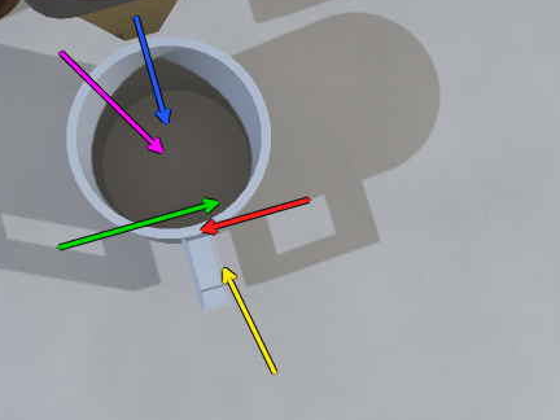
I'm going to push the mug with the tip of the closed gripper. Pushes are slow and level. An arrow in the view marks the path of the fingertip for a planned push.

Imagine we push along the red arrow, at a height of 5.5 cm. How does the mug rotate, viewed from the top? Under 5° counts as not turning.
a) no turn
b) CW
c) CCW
b

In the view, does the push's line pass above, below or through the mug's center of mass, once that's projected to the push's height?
Below it

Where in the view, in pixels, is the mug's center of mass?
[177, 167]

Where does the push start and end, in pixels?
From [307, 200] to [203, 229]
